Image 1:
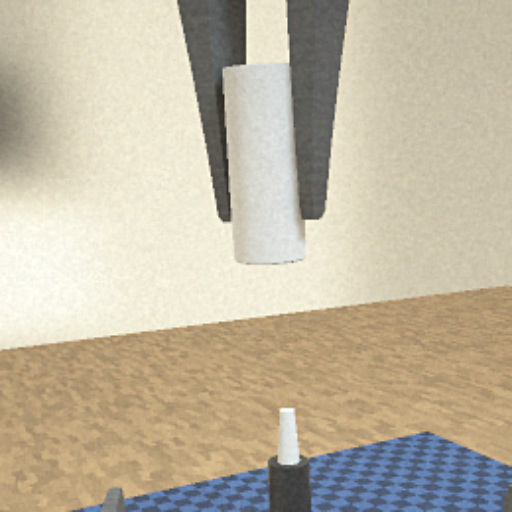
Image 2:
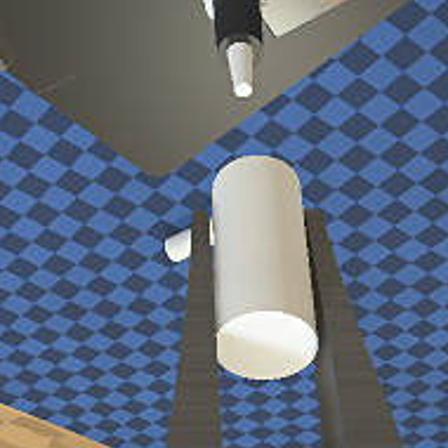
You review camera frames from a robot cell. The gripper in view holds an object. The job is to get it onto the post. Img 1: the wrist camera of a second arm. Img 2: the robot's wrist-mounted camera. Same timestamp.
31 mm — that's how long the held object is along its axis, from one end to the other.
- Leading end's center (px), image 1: [270, 259]
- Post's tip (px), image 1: [287, 409]
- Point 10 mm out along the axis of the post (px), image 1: [285, 361]
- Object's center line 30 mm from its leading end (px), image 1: [262, 70]
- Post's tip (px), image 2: [243, 90]
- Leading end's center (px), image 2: [256, 188]
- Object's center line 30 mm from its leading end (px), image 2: [265, 343]
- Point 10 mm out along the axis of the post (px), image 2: [245, 126]
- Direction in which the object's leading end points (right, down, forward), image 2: [0.02, -0.65, 0.76]
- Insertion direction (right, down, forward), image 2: [-0.01, -0.69, 0.72]
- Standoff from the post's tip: 30.0 mm
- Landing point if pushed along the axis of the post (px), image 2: [246, 68]
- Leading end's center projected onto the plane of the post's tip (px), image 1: [275, 416]
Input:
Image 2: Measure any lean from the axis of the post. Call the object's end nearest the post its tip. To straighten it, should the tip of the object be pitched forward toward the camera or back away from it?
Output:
The tip should be pitched forward toward the camera.
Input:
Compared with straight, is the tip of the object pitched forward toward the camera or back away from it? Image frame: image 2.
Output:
The tip is pitched back away from the camera.
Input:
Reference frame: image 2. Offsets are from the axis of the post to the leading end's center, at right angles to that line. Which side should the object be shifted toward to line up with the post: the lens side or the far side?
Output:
the far side
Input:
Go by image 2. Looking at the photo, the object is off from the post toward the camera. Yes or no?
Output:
Yes
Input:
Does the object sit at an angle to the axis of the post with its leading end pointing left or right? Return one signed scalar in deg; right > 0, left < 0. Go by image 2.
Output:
1.0
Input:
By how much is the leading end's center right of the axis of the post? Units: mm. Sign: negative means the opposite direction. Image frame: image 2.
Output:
0.9
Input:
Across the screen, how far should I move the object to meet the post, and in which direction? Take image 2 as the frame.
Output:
0.9 mm to the left
